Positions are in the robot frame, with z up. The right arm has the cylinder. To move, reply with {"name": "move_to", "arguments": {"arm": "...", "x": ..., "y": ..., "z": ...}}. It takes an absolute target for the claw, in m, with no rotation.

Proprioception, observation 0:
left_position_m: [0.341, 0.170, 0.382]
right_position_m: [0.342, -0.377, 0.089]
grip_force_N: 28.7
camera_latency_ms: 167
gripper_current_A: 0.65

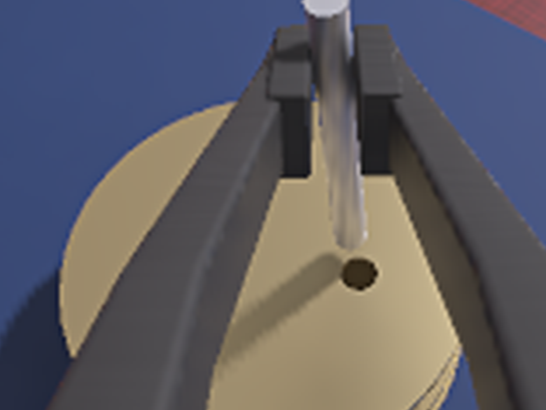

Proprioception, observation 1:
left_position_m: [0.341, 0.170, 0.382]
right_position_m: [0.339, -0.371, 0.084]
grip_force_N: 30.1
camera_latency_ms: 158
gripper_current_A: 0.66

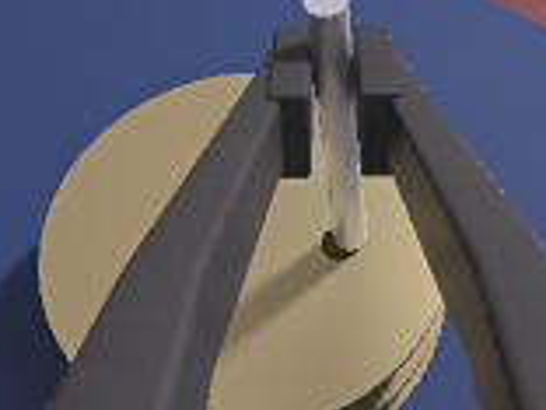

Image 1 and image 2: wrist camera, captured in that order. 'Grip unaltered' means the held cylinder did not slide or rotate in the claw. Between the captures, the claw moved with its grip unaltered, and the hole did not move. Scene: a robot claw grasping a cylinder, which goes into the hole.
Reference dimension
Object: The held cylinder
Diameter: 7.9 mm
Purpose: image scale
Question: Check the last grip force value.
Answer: 30.1 N
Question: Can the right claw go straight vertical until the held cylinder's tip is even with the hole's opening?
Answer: {"name": "move_to", "arguments": {"arm": "right", "x": 0.339, "y": -0.371, "z": 0.083}}
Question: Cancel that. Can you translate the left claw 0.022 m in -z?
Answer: {"name": "move_to", "arguments": {"arm": "left", "x": 0.341, "y": 0.170, "z": 0.360}}
